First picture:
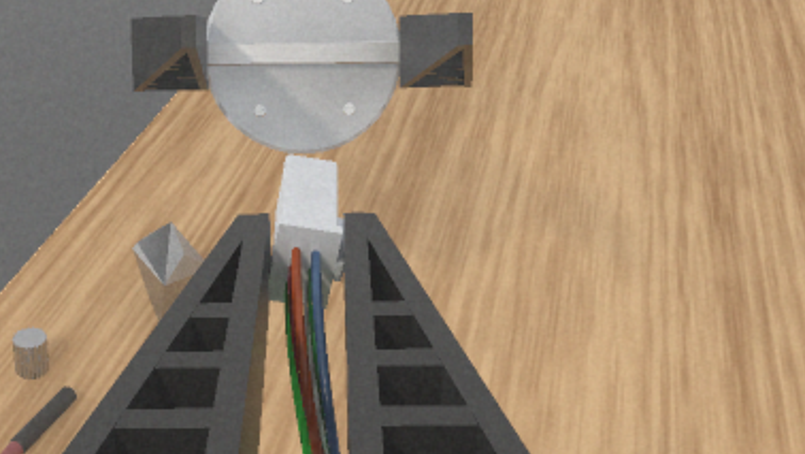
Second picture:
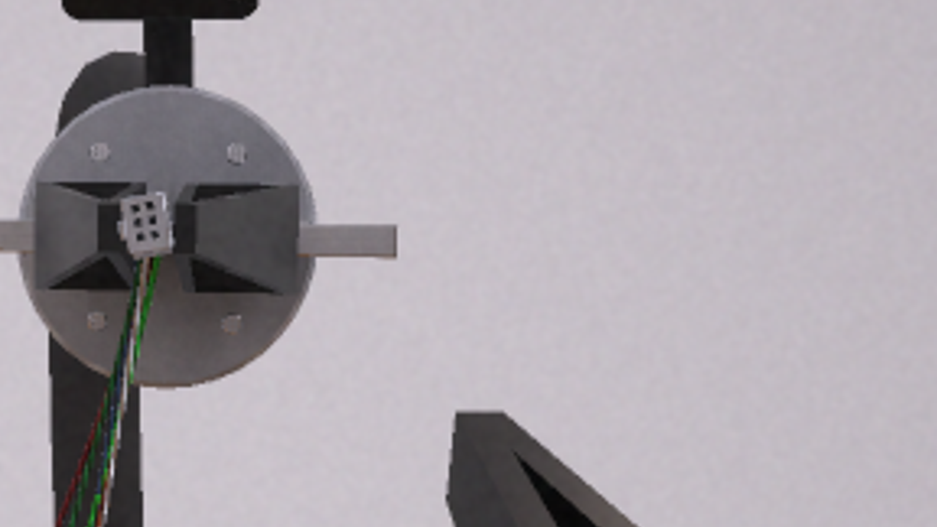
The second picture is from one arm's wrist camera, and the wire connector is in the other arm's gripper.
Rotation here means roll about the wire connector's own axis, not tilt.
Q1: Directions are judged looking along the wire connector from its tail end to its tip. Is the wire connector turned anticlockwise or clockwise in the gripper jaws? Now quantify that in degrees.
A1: 11° clockwise
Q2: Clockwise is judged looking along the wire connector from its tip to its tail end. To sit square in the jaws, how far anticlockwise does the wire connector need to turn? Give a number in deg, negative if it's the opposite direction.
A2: -11
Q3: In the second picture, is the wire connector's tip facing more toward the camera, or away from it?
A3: toward
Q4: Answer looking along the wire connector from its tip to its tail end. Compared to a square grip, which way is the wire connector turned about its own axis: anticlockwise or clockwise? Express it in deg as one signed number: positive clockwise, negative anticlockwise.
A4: -11
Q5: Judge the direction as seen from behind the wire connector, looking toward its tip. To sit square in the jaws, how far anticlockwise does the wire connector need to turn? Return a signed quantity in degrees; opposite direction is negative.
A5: 11
